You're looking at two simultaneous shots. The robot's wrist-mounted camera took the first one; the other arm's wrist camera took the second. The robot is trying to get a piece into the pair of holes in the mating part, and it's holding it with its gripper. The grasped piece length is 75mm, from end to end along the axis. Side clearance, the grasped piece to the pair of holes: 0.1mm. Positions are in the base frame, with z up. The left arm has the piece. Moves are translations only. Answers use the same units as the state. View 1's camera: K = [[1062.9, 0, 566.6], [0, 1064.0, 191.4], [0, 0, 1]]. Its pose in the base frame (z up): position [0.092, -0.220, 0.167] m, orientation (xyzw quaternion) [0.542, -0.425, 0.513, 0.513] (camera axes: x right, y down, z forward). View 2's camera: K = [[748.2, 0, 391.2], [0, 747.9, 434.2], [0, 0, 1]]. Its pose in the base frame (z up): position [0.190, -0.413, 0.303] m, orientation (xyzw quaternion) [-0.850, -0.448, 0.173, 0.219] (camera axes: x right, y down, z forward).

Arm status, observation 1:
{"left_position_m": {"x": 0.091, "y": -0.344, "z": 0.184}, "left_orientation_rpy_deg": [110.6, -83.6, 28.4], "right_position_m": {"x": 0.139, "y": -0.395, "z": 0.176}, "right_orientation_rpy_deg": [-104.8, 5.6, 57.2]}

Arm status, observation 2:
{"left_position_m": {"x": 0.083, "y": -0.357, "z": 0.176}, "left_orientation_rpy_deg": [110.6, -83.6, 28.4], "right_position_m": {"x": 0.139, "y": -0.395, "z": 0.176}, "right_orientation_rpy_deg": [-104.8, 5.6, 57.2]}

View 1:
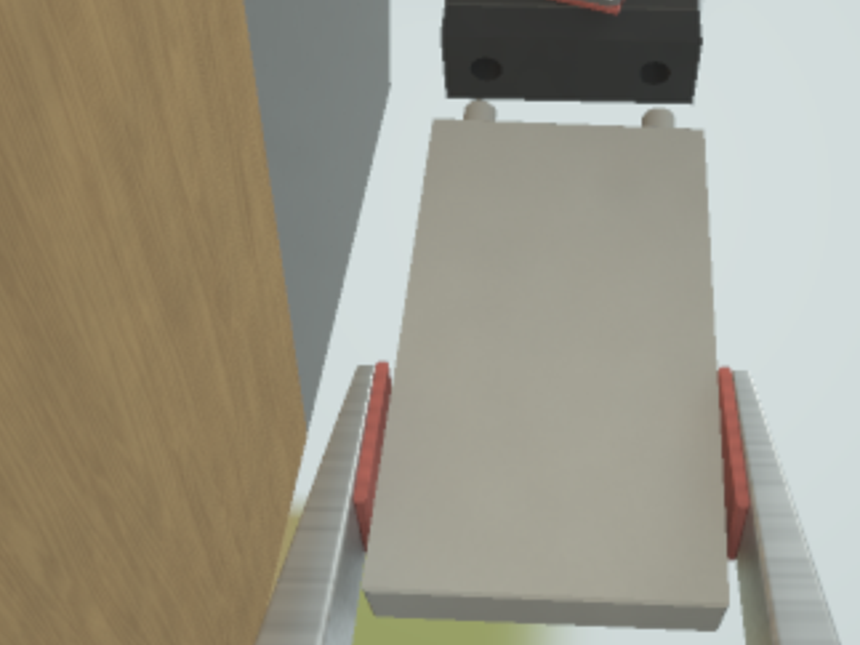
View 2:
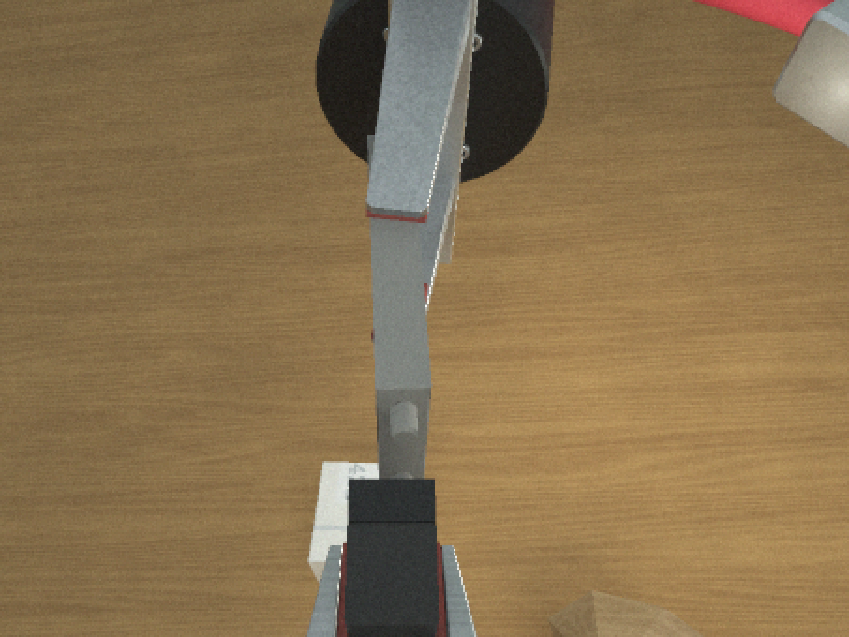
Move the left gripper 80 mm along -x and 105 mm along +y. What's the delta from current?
{"x": -0.080, "y": 0.105, "z": 0.000}
